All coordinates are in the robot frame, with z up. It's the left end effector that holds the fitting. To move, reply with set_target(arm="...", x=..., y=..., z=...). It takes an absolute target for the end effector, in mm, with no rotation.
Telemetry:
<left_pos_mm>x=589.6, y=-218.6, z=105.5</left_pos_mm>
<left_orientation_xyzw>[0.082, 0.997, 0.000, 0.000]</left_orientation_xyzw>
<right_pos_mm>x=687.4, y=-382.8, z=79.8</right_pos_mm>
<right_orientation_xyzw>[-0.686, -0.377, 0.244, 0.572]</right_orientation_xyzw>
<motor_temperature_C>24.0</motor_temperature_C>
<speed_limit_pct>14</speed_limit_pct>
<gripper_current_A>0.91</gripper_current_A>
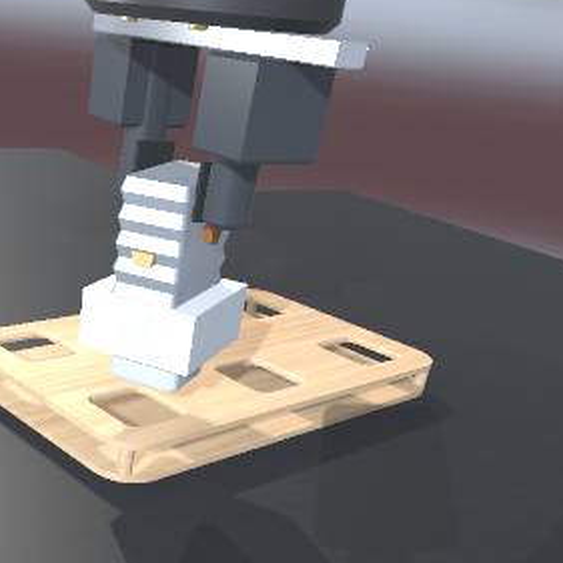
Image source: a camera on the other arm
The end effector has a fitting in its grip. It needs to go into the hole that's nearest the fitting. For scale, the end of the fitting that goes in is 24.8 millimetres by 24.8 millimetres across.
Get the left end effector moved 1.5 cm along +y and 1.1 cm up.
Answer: set_target(arm="left", x=589.6, y=-203.6, z=116.5)
